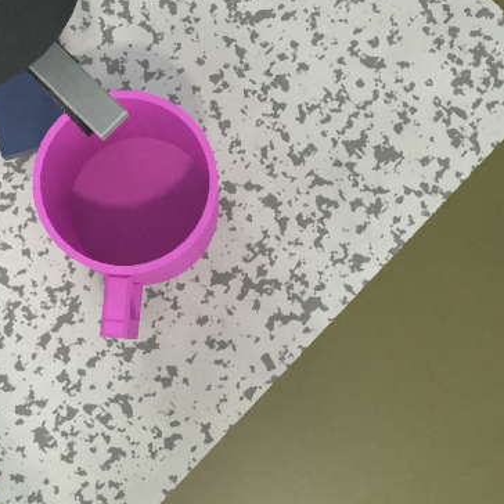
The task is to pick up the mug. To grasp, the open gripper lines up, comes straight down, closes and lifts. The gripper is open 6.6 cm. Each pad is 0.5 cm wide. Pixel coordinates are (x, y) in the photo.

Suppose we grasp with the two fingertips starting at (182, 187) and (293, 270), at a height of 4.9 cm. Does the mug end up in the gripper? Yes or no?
Yes
